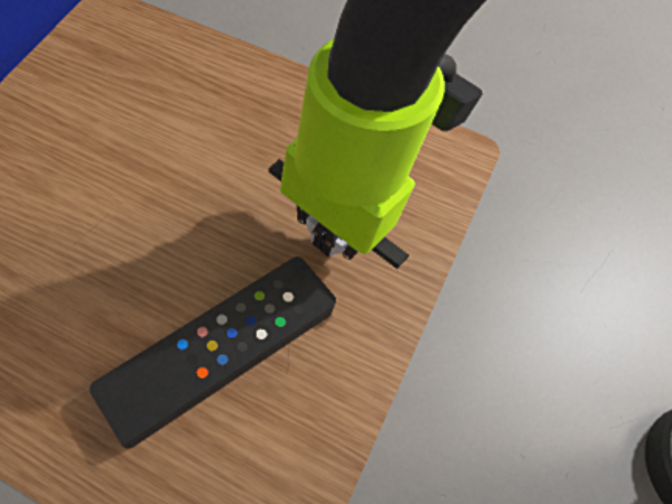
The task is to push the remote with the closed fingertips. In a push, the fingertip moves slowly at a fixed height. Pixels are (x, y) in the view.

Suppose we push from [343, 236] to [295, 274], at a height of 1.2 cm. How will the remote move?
It slides along with almost no turn.
